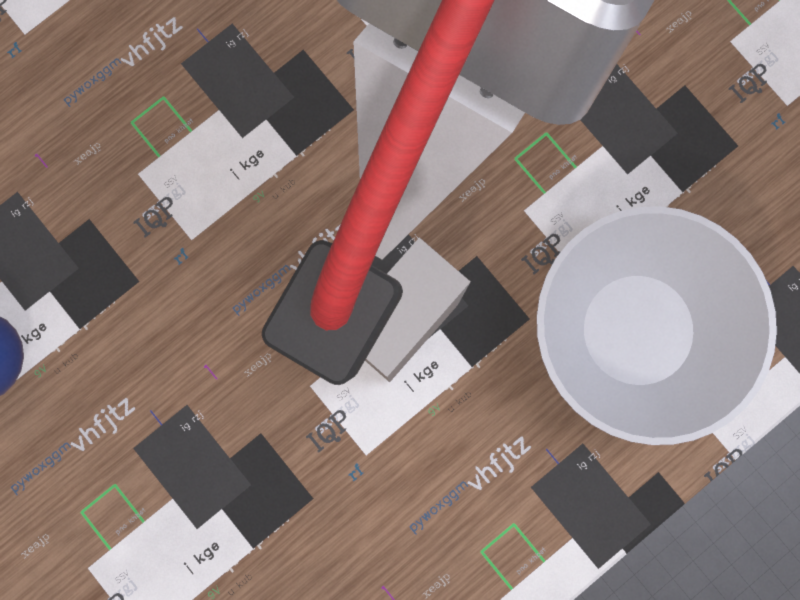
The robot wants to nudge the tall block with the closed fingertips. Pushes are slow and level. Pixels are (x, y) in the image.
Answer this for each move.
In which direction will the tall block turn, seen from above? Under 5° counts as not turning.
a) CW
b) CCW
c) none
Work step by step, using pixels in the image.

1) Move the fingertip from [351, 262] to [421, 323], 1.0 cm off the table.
Center of mass: [403, 316]
Looking along the push, its line passes 0.7 cm left of the center of mass.
Pushing on the left turns it clockwise.
Answer: a
